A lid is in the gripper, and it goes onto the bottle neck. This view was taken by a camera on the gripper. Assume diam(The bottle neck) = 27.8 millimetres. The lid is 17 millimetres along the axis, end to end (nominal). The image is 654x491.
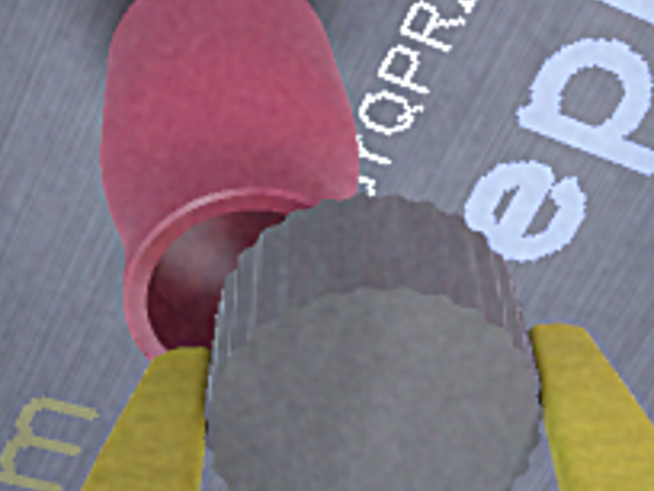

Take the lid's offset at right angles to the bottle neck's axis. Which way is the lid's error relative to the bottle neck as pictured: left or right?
Right
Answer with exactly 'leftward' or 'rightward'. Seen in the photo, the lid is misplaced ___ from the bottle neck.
rightward
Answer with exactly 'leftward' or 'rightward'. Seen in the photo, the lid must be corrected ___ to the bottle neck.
leftward
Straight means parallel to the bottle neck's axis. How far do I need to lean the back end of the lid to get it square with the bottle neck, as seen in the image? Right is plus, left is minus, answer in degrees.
7°
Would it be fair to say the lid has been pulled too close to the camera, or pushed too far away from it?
pushed
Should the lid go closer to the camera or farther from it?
Closer
